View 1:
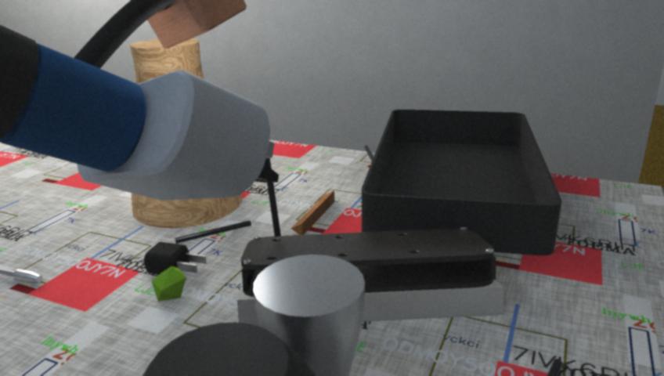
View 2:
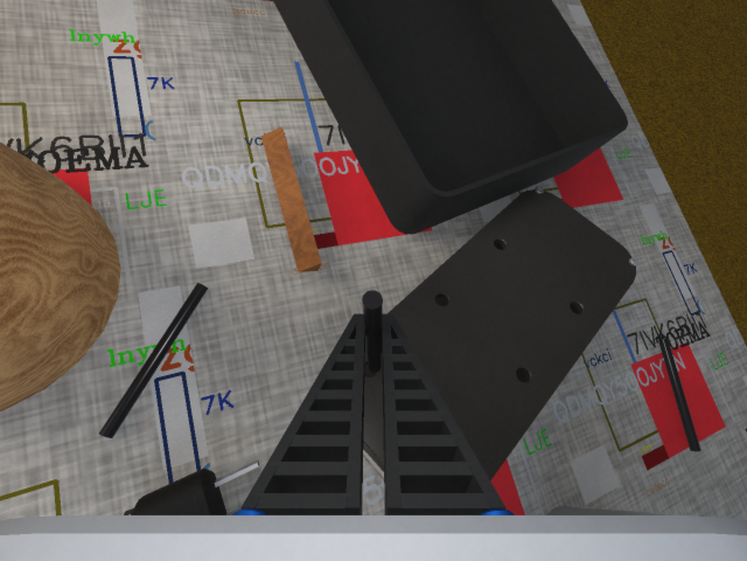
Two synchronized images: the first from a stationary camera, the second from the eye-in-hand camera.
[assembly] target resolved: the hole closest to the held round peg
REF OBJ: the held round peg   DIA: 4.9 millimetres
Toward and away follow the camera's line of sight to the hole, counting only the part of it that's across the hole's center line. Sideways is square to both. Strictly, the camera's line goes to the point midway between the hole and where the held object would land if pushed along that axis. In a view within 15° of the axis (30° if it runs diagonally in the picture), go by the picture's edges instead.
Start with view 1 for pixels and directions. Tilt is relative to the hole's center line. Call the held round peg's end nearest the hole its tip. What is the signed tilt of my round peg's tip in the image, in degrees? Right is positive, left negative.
5°
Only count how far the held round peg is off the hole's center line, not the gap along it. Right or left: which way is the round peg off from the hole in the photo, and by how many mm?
Right, 1.2 mm
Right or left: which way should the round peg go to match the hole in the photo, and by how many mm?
Left, 1.2 mm
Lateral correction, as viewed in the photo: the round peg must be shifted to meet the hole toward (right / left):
Left
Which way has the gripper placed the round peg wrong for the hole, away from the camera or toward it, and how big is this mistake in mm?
Toward the camera, 1.0 mm.
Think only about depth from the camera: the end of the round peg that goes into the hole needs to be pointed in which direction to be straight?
Away from the camera
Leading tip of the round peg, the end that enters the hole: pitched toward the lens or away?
Toward the lens
